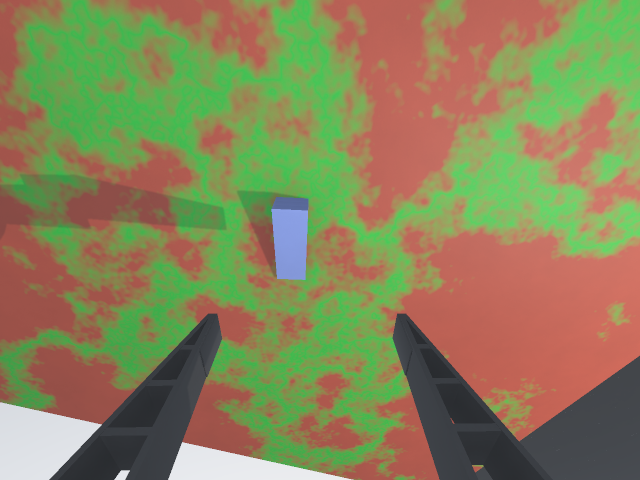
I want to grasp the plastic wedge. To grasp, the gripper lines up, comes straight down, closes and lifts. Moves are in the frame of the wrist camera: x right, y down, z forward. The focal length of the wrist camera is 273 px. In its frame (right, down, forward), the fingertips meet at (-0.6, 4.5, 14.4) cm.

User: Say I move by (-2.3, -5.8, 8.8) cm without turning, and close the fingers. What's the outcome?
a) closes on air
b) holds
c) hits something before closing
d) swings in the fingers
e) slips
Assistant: b
